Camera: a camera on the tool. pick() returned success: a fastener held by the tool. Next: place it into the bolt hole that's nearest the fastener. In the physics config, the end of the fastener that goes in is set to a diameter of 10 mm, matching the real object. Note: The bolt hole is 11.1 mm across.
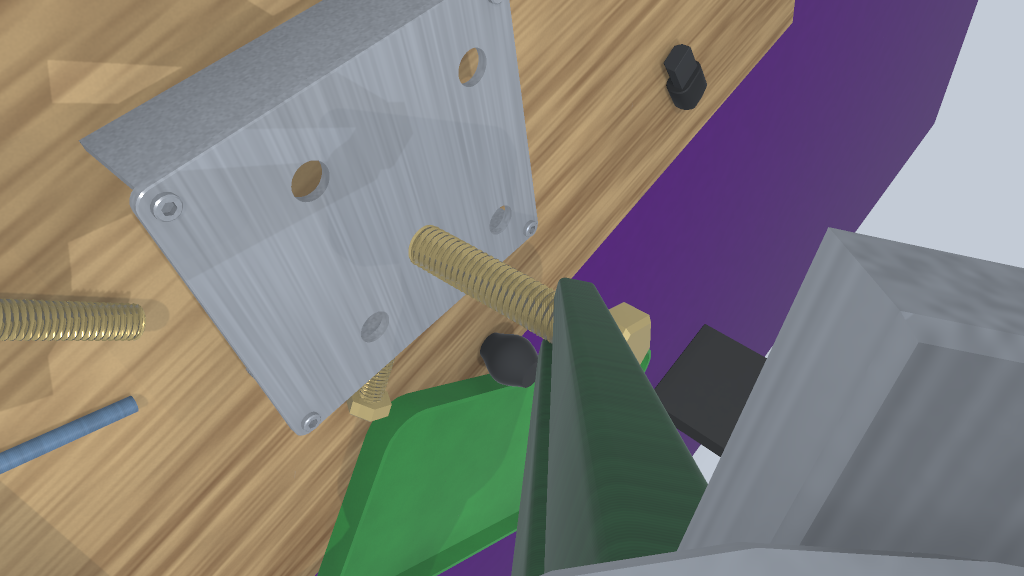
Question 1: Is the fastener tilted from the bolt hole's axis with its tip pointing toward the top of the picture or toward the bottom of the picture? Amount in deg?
down, 3°
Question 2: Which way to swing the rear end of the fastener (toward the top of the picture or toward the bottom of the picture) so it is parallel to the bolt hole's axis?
down
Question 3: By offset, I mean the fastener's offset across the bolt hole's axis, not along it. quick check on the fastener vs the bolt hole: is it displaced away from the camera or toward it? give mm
away from the camera, 2.4 mm
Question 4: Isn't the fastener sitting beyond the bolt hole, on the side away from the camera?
Yes
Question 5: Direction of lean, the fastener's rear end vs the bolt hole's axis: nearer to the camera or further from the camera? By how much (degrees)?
further, 1°
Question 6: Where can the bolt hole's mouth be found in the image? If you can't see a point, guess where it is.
(310, 181)
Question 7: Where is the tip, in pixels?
(423, 244)
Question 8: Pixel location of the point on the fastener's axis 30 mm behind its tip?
(527, 302)
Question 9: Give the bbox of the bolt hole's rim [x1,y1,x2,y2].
[291, 160, 329, 202]
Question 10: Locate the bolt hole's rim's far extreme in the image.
(325, 190)
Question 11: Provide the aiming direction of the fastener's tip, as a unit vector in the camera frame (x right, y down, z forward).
[-0.77, -0.42, 0.48]
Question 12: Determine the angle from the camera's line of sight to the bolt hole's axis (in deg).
42°
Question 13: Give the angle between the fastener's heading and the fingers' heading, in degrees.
53°
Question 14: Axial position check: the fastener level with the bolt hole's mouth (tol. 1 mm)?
no
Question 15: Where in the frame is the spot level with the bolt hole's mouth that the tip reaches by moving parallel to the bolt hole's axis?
(321, 178)
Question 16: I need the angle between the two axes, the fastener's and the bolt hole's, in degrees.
3°
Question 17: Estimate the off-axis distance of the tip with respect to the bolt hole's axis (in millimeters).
3.1 mm
